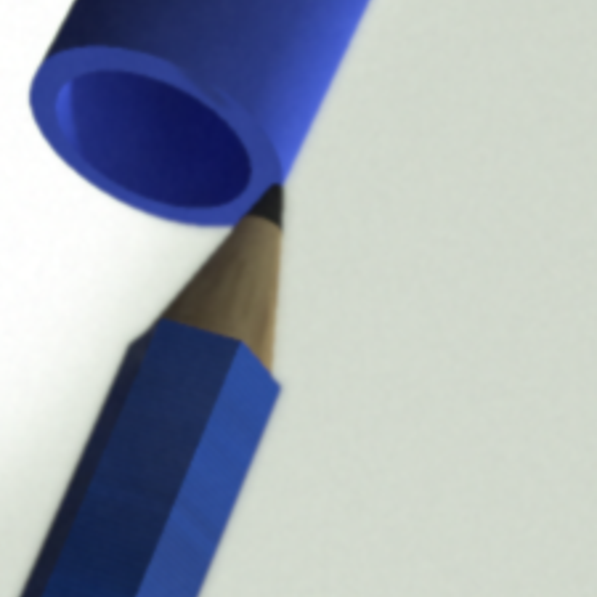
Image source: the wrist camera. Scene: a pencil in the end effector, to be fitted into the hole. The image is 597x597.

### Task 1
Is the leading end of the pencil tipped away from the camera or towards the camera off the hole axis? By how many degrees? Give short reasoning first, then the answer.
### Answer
If it were straight, the pencil would be seen about 58° from end-on
It's seen about 59° from end-on
Its rear end leans 59 - 58 = 1° away from the camera, so its leading end points towards the camera
Answer: Towards, 1 deg

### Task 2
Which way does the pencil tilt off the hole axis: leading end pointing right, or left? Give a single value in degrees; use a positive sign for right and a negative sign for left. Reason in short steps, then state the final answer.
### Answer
Leading end at [278, 187]
20 mm back along its center line: [155, 482]
If it were straight, that would be at [143, 475]
The difference has a component of 14.3 px right
At about 18.28 px/mm, that's 14.3 / 18.28 = 0.8 mm
Its rear end leans asin(0.8 / 20) = 2° that way, so its leading end points left
Answer: -2

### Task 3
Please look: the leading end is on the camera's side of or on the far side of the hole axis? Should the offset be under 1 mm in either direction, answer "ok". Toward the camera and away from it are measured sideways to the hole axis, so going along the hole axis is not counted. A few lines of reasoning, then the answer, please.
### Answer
Leading end at [278, 187], hole at [152, 141]
Gap along the axis ≈ 1.5 mm
Pushed straight in, it lands at [287, 167]
Its miss has a component of 34.2 px towards the camera
Scale that way ≈ 9.32 px/mm
Offset = 34.2 / 9.32 = 3.7 mm
Answer: Camera's side

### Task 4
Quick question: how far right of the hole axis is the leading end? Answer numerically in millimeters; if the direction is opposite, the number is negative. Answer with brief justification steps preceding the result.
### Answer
Leading end at [278, 187], hole at [152, 141]
Gap along the axis ≈ 1.5 mm
Pushed straight in, it lands at [287, 167]
Its miss has a component of 132.7 px right
Scale that way ≈ 16.92 px/mm
Offset = 132.7 / 16.92 = 7.8 mm
Answer: +7.8
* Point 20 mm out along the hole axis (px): [15, 416]
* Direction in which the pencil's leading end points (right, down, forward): [0.39, -0.87, 0.31]
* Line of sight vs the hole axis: 58 deg
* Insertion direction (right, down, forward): [0.43, -0.85, 0.32]
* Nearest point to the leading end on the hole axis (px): [142, 161]
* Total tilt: 2 deg
